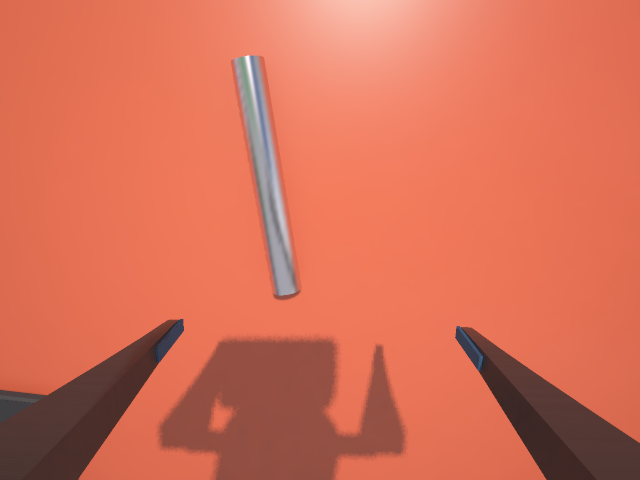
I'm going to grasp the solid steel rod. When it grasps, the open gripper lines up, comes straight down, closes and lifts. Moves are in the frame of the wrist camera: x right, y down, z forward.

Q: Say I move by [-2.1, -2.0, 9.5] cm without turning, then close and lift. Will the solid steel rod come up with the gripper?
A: No

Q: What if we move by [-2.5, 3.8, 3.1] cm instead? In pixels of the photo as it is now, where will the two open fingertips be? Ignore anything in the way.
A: [149, 399] and [369, 405]

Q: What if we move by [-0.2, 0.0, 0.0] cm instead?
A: [176, 324] and [448, 331]

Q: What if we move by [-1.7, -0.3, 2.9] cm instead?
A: [167, 302] and [390, 308]

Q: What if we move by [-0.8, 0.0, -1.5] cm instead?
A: [139, 335] and [444, 343]

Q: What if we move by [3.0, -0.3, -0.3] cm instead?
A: [269, 318] and [548, 325]

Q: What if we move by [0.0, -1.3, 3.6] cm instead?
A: [212, 277] and [426, 282]

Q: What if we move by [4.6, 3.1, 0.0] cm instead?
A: [320, 415] and [592, 422]

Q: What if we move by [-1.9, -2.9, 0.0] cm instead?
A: [129, 240] and [400, 247]
